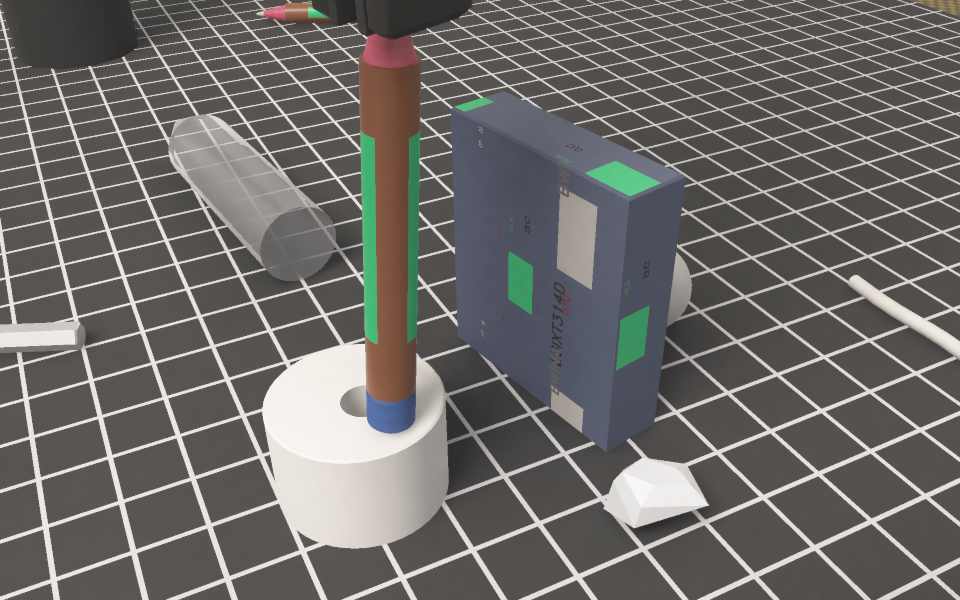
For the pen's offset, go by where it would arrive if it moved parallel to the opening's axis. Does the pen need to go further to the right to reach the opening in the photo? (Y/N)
N

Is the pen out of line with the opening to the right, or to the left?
right

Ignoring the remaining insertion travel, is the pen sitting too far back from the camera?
No.

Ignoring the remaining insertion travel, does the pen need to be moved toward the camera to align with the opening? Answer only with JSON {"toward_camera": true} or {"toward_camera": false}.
{"toward_camera": false}

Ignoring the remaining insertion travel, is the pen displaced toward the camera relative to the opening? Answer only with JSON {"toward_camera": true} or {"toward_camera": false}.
{"toward_camera": true}

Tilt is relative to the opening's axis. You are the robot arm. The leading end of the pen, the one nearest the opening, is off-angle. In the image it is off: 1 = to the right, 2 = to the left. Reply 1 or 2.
2

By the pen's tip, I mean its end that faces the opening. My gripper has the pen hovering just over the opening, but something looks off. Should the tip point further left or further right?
Further right.
